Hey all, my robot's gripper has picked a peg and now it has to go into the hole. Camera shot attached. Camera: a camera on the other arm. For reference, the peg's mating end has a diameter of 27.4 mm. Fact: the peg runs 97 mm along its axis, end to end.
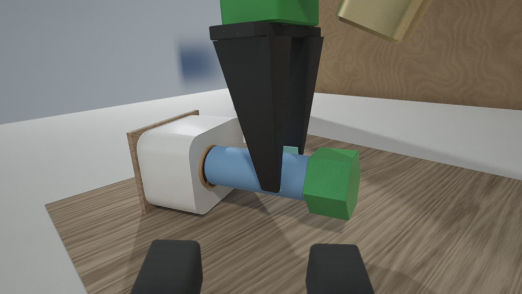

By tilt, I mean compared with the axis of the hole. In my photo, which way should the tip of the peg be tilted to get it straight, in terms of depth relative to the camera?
Toward the camera
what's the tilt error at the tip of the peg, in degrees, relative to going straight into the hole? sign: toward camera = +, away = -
-4°
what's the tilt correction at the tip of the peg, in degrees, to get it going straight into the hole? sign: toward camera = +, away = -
+4°
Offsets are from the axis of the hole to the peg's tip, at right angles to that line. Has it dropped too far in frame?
No
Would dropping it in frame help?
Yes
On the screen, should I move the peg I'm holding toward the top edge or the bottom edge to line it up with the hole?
bottom
